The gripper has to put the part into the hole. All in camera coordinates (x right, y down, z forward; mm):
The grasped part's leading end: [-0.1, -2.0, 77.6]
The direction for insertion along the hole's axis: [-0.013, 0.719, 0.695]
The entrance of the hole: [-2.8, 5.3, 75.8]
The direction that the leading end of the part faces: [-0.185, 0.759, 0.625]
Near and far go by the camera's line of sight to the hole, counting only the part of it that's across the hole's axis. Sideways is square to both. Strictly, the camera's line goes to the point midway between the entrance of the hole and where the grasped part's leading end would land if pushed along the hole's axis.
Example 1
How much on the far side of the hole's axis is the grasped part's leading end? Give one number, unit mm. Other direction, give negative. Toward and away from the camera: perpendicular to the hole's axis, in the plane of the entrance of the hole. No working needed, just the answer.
6.3

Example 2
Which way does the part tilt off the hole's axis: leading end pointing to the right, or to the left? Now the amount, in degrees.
left, 10.0°

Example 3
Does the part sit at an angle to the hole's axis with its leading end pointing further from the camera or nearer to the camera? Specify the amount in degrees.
nearer, 4.4°

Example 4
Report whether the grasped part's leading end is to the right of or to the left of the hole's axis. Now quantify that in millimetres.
right, 2.8 mm
